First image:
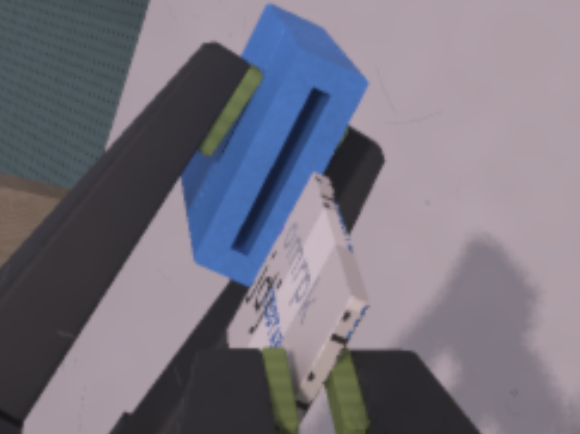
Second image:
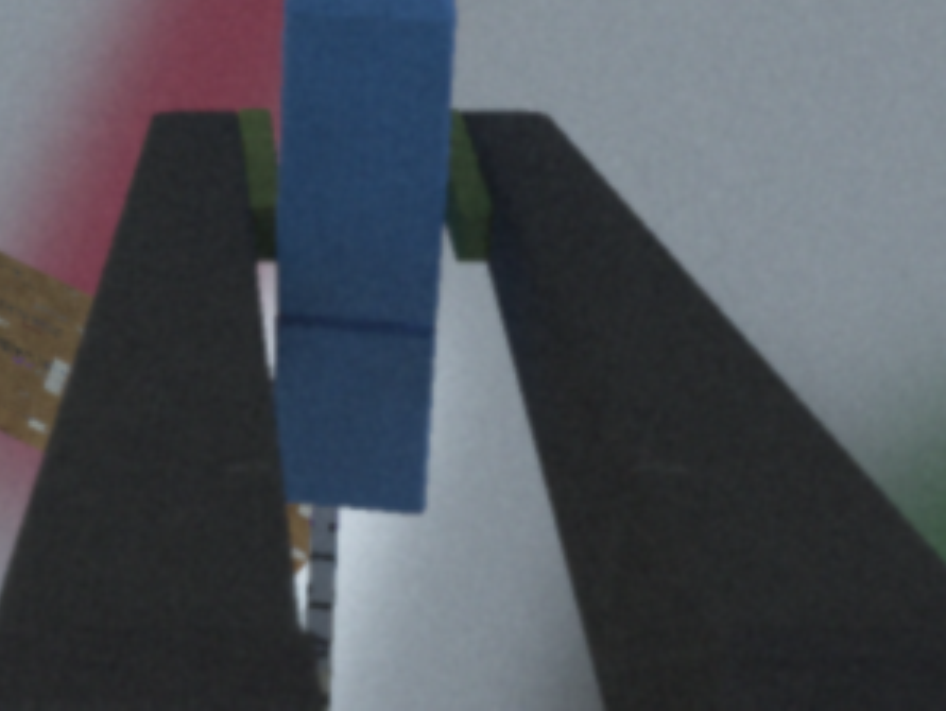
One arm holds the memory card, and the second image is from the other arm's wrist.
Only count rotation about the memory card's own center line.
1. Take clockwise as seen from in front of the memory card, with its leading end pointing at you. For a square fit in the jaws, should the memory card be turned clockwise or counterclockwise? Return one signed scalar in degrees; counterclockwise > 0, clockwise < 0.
-25

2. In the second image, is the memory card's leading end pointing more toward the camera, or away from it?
Toward

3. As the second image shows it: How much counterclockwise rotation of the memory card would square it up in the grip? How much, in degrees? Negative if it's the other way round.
-25
